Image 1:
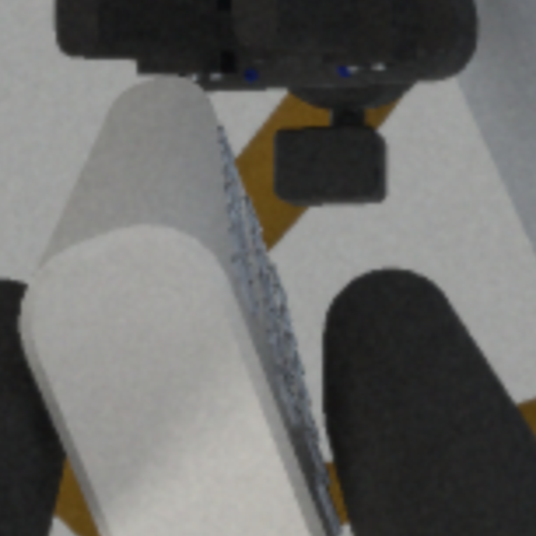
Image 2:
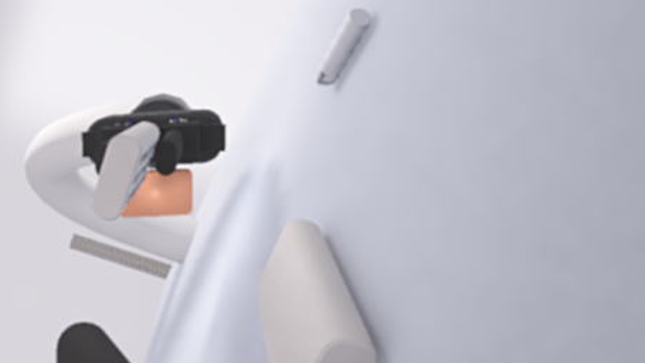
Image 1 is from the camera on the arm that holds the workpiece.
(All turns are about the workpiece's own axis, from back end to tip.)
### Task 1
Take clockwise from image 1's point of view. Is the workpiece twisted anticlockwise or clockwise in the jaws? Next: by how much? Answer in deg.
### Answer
Anticlockwise, 19°
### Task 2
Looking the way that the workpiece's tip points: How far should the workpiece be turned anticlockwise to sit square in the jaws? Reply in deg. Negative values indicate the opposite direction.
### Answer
-19
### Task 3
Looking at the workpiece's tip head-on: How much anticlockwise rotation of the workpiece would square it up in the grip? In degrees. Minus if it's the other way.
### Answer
+19
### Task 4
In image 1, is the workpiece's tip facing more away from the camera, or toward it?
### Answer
Away
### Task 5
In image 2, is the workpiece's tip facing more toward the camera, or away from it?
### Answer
Toward
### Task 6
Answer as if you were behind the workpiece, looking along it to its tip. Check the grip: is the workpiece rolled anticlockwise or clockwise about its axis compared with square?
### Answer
Anticlockwise
